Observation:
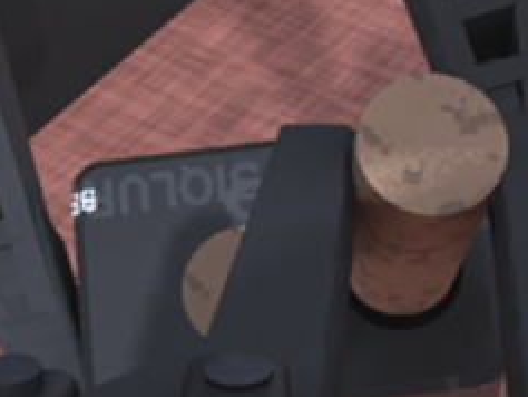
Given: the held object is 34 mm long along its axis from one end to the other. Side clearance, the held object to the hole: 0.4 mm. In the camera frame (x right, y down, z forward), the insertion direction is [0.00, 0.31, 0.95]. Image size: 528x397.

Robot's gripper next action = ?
Tilt the held object's back end 6° left and 4° down in the image, pivoting on its tip. Then push it straight in.
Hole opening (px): (400, 268)
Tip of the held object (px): (400, 260)
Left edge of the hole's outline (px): (337, 268)
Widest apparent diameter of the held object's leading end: 113 px
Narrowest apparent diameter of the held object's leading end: 106 px
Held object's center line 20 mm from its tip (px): (417, 196)
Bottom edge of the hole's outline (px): (400, 330)
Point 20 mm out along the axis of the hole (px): (397, 220)
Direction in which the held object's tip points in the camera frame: [-0.10, 0.38, 0.92]
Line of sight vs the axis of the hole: 14°
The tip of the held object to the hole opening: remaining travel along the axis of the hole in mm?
Unclear when looking along the axis: roughly 0 to 10 mm. A side view would help.
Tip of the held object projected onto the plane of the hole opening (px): (400, 268)
